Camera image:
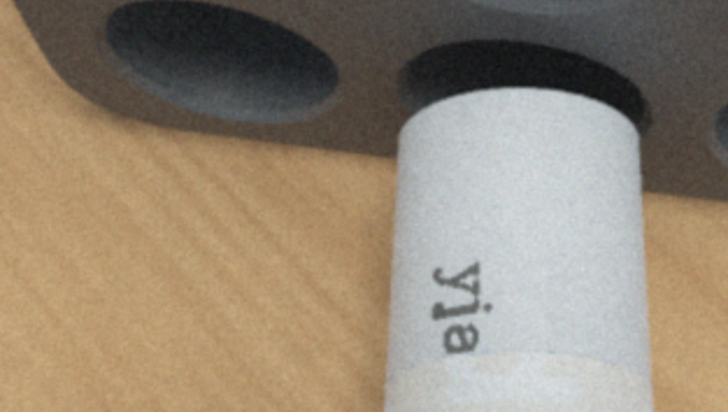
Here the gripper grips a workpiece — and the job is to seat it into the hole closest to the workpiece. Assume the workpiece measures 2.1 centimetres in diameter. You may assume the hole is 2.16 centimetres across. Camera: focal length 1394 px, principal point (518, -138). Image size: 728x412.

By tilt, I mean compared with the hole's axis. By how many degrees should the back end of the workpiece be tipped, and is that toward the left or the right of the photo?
8°, toward the left.
